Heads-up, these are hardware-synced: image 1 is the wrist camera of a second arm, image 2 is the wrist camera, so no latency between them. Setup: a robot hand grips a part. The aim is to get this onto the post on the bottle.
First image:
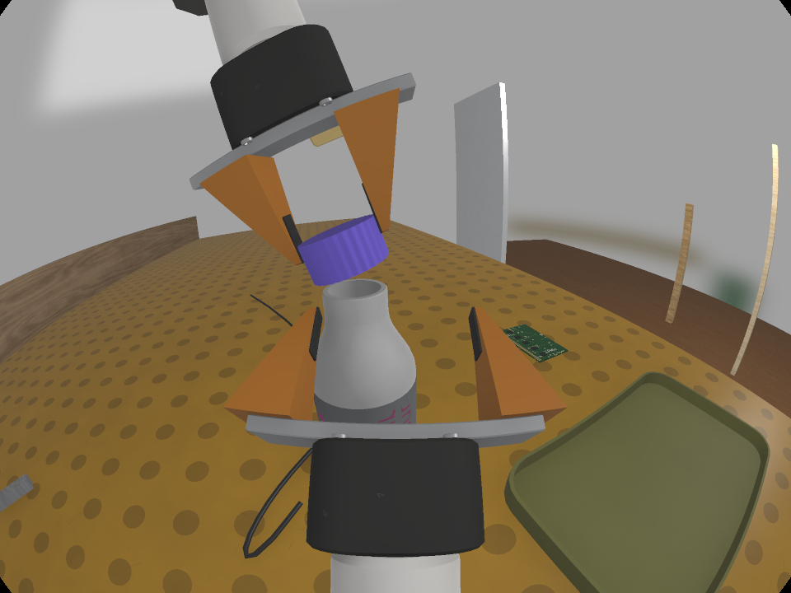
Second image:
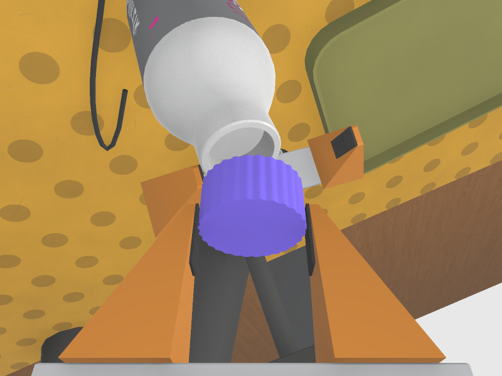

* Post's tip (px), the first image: (354, 288)
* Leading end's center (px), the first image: (351, 266)
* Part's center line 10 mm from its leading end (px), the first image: (342, 245)
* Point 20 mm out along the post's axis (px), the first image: (351, 245)
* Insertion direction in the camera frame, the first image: [0.03, 0.94, 0.35]
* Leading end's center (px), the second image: (252, 188)
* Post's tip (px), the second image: (241, 154)
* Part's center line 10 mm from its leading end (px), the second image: (252, 212)
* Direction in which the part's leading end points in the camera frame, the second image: [0.00, -0.78, 0.62]
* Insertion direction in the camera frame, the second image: [-0.31, -0.73, 0.62]
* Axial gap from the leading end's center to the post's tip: 11.7 mm
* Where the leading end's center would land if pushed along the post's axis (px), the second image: (242, 166)
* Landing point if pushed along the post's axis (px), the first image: (353, 292)
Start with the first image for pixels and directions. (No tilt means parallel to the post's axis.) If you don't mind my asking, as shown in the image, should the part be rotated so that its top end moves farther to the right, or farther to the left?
Its top end should move 18° farther to the right.
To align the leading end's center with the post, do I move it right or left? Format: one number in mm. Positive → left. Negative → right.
-0.7
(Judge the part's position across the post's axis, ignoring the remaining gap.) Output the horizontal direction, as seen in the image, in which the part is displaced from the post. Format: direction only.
left
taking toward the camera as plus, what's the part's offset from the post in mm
+5.8 mm
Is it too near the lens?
Yes
